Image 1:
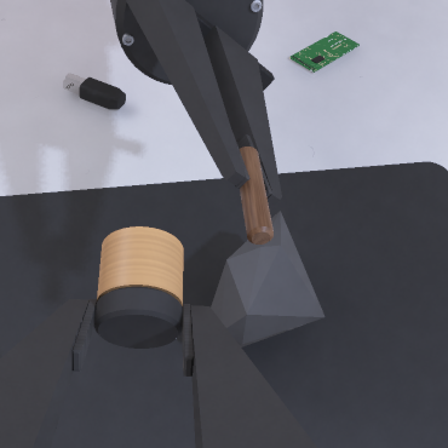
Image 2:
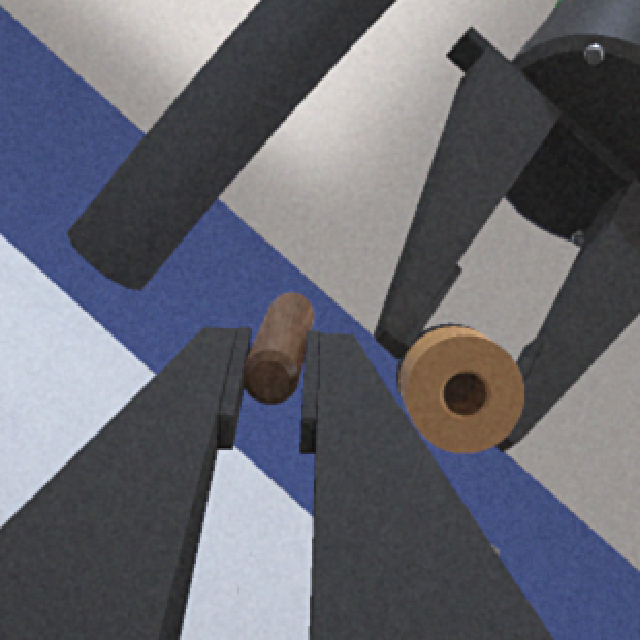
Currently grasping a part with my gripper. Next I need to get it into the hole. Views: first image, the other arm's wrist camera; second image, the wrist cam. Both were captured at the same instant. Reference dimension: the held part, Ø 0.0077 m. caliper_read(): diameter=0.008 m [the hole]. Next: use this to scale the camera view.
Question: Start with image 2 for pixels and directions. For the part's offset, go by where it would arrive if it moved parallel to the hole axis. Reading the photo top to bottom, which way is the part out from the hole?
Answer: Toward the top
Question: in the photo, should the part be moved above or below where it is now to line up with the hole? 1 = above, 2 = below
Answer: 2
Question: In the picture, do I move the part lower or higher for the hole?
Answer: Move it lower in the picture.
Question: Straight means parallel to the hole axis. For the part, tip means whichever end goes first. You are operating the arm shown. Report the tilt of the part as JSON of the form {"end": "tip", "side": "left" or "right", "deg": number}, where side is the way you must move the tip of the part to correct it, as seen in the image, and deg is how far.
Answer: {"end": "tip", "side": "left", "deg": 3}
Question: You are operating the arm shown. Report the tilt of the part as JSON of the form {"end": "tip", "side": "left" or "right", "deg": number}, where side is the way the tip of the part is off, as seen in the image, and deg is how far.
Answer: {"end": "tip", "side": "right", "deg": 3}
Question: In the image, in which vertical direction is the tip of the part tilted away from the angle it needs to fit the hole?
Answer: Up
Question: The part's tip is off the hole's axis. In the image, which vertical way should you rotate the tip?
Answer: Down
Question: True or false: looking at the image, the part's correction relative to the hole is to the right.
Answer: True
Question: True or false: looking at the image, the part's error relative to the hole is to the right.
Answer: False
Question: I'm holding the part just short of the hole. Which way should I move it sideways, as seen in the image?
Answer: Right.
